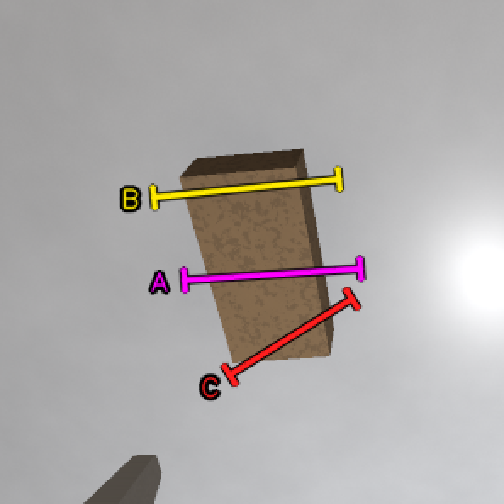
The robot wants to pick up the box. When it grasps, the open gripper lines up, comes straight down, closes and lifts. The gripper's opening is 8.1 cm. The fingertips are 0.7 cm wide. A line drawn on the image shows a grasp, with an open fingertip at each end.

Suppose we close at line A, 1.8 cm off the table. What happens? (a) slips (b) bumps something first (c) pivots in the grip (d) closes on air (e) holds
e
